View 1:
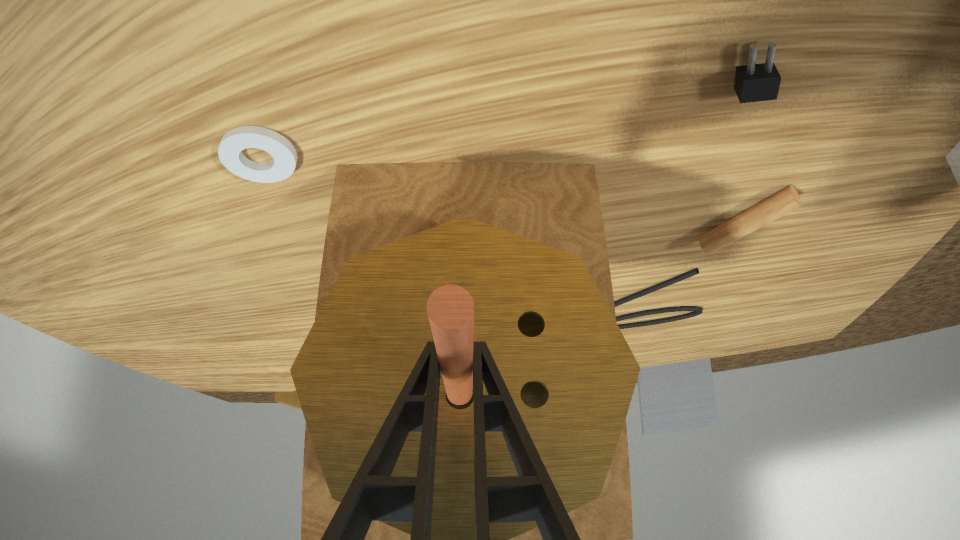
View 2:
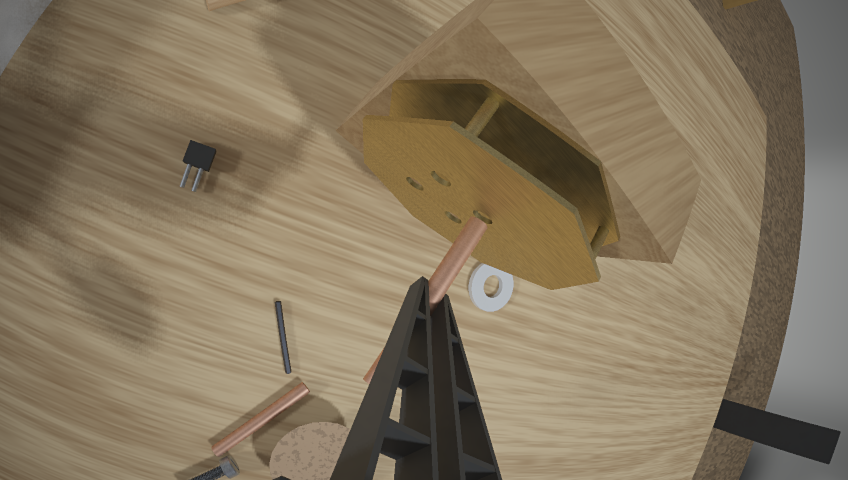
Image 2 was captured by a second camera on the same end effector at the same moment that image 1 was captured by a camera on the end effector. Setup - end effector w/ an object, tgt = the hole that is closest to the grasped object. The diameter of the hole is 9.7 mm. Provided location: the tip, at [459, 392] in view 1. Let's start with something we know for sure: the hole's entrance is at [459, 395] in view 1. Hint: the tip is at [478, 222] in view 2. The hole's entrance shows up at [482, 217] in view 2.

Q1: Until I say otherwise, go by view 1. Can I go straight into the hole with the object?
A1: Yes. It's lined up and straight, so push it straight in.
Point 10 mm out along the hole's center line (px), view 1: [459, 389]
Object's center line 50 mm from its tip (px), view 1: [455, 351]
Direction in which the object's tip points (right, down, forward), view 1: [-0.02, 0.43, 0.90]
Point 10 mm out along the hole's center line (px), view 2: [470, 236]
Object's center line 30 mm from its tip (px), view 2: [440, 281]
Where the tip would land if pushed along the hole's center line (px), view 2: [482, 217]
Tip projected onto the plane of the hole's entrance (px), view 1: [459, 394]
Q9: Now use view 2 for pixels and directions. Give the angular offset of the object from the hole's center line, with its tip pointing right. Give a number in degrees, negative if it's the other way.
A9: 0
